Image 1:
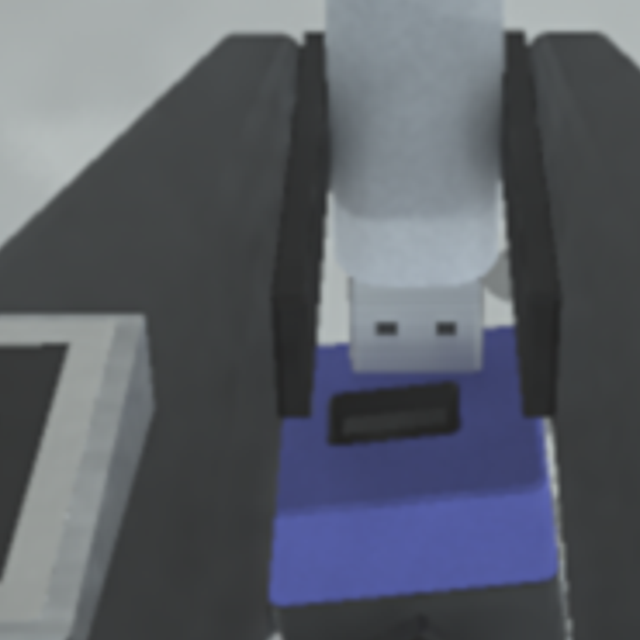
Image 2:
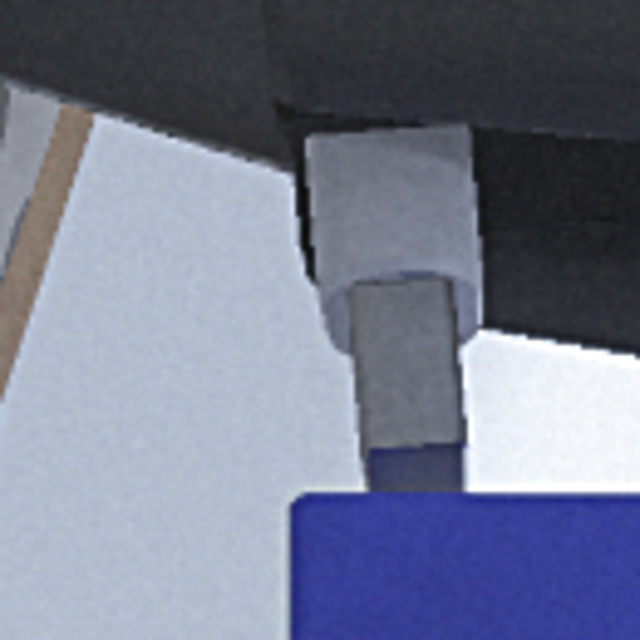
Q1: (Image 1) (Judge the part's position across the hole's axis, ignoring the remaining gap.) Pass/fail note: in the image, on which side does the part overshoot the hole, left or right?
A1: Right

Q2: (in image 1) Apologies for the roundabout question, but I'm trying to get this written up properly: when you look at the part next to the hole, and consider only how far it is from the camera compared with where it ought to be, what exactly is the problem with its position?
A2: It's too far from the camera

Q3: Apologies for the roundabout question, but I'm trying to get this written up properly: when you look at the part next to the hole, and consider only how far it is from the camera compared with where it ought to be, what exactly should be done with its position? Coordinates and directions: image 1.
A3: Move it closer to the camera

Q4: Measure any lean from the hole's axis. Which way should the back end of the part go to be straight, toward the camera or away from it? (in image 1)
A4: Toward the camera, by 4°.

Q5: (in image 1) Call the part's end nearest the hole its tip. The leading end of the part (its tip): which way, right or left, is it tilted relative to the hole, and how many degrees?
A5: Left, 8°

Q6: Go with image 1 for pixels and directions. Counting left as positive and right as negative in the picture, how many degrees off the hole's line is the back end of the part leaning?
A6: -8°
